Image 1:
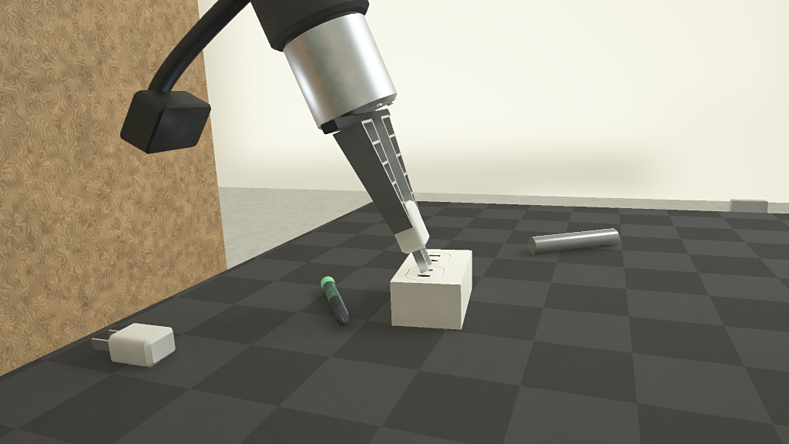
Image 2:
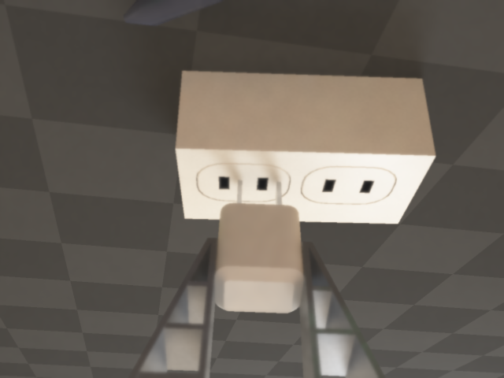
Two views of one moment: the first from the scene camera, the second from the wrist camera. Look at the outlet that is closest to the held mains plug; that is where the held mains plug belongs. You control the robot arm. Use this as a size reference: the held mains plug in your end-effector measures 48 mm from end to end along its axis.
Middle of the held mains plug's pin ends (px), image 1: [426, 268]
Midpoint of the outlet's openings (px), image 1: [425, 272]
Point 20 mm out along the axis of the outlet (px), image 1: [424, 244]
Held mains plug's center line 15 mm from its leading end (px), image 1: [418, 249]
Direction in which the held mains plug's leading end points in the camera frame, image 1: [0.40, 0.91, 0.14]
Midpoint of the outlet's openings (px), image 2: [243, 183]
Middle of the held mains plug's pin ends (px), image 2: [259, 187]
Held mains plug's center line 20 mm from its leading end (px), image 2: [258, 228]
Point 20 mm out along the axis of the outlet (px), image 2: [242, 238]
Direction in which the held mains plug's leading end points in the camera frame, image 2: [0.01, -0.62, 0.79]
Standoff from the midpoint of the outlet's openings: 1.3 mm
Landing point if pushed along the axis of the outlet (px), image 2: [259, 184]
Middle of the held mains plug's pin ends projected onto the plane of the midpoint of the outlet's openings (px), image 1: [426, 270]
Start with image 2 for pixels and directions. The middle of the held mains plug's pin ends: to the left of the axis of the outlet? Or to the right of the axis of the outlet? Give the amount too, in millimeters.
Right, 5.3 mm
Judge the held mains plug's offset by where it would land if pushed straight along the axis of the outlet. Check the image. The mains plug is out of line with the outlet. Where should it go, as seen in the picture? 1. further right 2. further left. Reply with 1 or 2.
2
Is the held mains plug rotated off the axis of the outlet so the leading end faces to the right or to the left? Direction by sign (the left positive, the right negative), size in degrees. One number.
0
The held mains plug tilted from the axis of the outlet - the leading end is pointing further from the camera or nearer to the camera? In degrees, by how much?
Further, 22°
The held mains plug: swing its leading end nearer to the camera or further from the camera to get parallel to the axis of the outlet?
Nearer
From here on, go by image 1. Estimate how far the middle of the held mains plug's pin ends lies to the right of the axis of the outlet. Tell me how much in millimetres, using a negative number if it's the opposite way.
+1.1
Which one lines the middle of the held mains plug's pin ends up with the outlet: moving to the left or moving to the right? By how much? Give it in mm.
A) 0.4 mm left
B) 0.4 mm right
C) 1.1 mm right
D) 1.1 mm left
D
